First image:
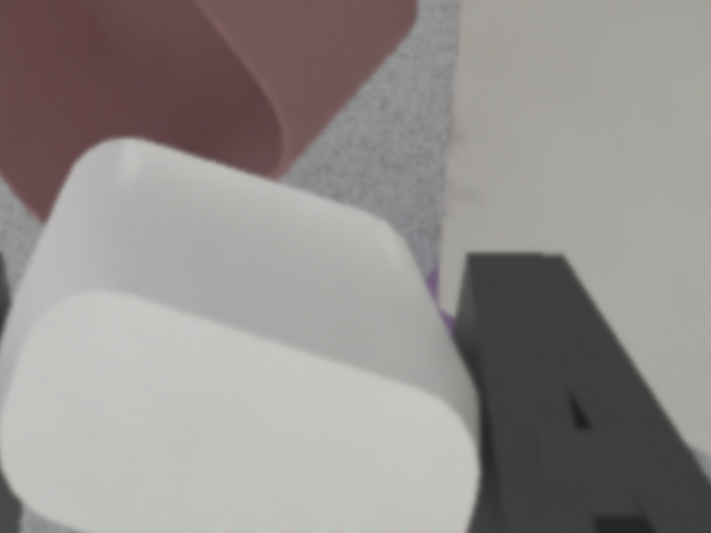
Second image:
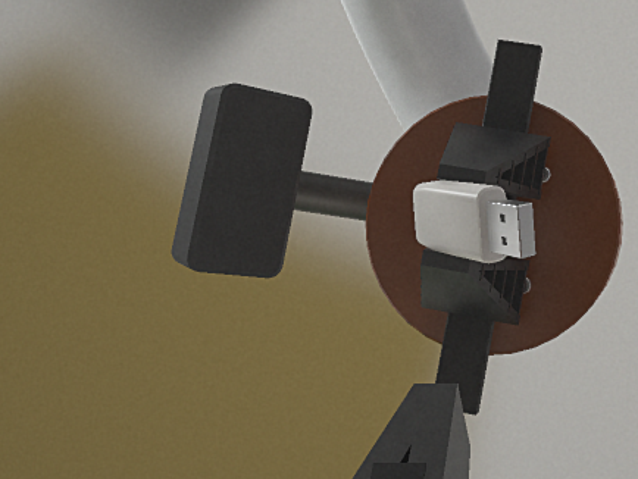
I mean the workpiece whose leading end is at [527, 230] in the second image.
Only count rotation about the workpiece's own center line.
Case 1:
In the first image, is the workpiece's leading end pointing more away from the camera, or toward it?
Away

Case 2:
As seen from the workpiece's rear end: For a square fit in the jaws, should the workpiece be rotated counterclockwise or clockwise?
Counterclockwise

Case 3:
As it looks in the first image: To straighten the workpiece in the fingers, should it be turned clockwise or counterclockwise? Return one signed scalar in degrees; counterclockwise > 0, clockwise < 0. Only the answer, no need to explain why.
18

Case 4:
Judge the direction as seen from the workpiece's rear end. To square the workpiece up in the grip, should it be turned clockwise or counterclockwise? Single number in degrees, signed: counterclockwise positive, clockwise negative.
18

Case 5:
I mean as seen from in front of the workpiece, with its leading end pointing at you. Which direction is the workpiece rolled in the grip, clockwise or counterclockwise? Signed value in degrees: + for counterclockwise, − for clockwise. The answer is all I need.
18
